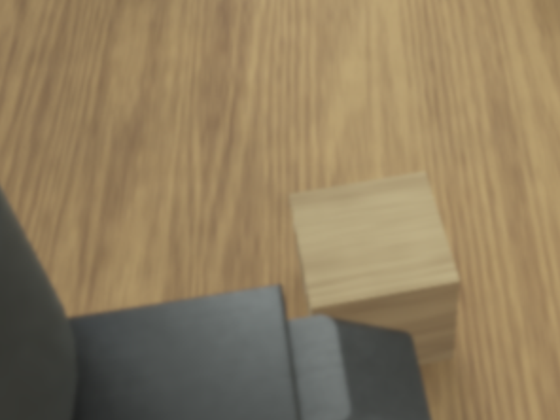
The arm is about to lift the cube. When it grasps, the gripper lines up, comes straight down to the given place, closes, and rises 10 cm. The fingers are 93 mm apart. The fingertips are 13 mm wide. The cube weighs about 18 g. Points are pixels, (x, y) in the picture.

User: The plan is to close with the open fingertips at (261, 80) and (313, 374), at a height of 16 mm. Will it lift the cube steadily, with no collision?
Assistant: No.
